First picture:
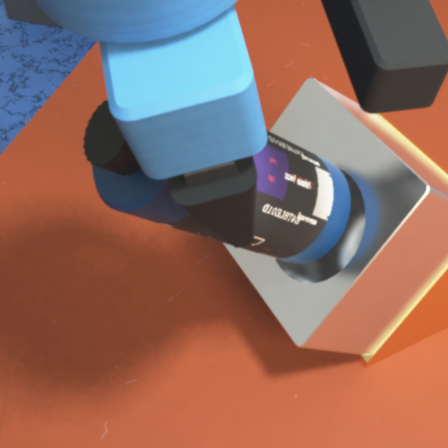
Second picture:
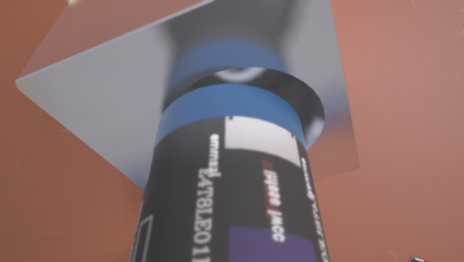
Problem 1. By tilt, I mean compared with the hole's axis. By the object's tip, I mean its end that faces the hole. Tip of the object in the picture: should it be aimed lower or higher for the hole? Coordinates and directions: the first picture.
higher
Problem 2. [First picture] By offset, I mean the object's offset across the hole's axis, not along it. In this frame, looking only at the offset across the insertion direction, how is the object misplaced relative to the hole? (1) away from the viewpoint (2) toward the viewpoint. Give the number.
1
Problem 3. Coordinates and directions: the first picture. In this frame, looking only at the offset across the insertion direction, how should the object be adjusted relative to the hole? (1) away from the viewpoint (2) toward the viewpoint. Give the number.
2
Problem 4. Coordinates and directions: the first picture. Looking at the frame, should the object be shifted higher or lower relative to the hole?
Lower
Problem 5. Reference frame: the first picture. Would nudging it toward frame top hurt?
Yes
